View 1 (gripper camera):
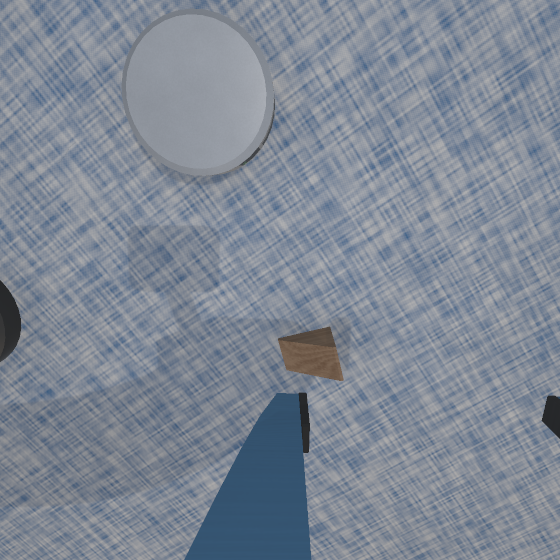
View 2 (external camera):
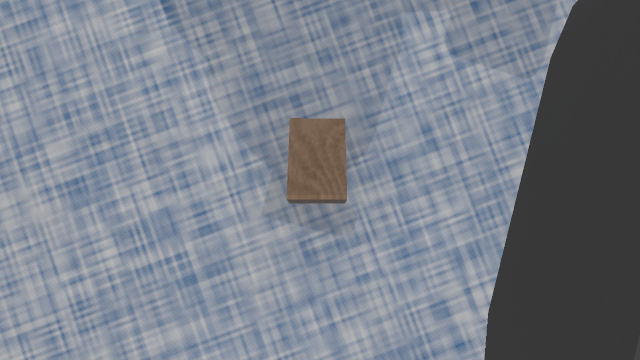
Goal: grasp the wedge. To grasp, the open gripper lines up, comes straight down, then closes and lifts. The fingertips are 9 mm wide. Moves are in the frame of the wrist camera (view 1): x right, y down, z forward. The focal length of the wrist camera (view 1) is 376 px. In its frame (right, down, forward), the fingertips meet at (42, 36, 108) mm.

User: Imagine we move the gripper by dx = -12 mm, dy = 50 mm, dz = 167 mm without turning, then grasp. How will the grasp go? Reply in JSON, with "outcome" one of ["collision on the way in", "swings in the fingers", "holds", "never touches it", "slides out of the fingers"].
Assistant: {"outcome": "never touches it"}

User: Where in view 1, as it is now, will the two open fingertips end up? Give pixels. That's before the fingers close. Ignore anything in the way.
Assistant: (274, 397) and (367, 398)
